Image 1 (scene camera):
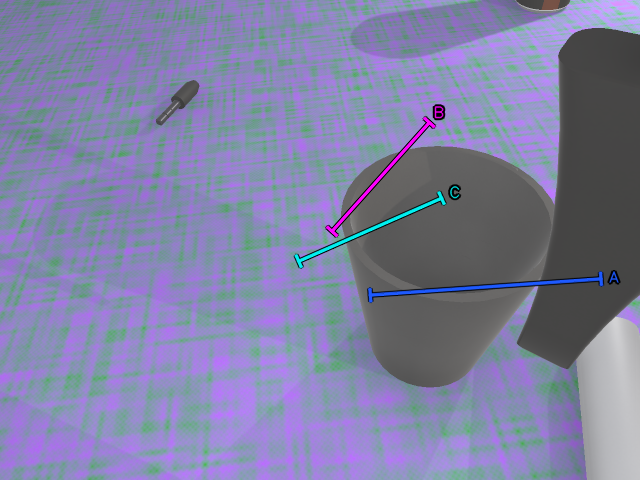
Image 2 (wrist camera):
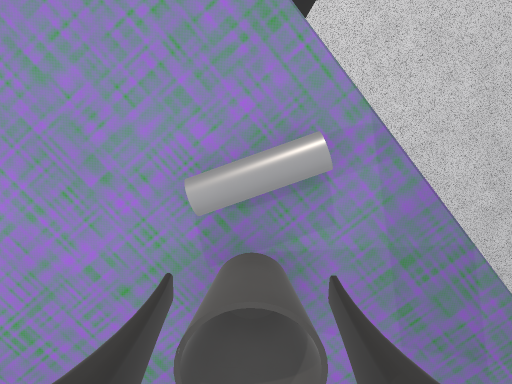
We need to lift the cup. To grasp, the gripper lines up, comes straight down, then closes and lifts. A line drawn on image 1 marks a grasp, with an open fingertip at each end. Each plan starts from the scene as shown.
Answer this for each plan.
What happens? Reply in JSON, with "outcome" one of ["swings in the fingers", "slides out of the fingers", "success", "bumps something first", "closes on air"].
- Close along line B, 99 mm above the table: {"outcome": "closes on air"}
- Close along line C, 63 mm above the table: {"outcome": "bumps something first"}
